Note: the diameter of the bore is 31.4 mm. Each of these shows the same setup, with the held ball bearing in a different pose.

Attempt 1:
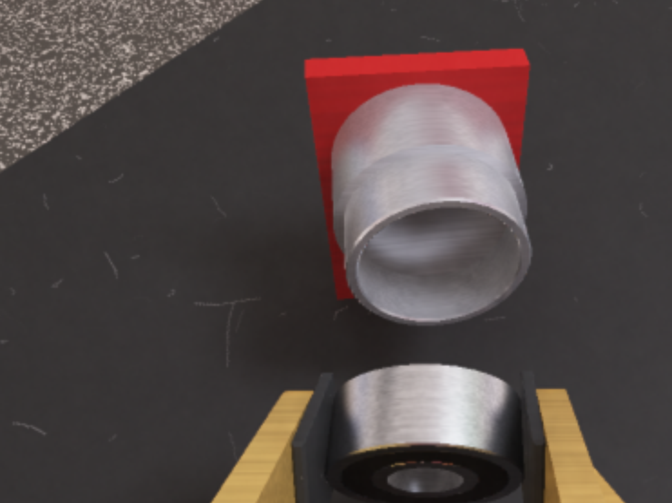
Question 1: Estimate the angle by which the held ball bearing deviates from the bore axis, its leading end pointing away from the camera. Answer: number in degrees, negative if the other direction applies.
-8

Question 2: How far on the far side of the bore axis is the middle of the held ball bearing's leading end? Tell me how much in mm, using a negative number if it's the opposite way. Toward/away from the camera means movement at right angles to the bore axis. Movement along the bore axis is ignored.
3.4

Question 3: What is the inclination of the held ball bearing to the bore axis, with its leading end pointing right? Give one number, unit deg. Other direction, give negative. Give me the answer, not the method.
9
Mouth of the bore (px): (440,268)

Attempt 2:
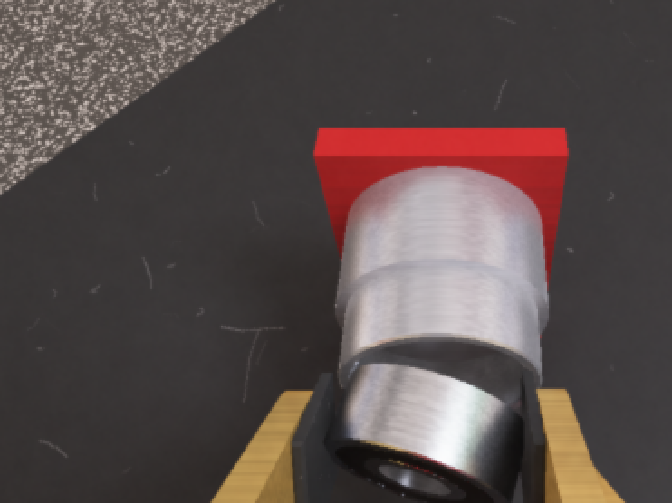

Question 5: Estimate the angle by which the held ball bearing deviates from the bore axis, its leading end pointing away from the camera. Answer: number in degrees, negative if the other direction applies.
-5

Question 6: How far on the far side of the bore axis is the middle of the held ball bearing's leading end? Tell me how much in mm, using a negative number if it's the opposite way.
-3.6

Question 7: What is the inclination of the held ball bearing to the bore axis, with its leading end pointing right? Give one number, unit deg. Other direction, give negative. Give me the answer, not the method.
16
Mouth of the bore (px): (440,384)
